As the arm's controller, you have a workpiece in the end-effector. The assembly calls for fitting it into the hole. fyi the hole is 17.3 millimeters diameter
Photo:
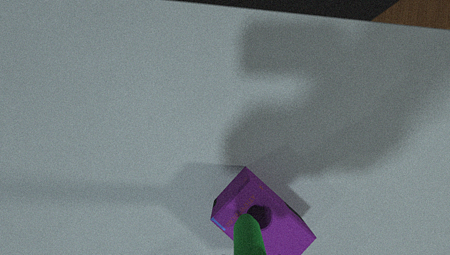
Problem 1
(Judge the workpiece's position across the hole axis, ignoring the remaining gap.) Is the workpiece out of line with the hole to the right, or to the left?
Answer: left
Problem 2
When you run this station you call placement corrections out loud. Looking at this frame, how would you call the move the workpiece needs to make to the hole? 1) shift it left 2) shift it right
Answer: 2
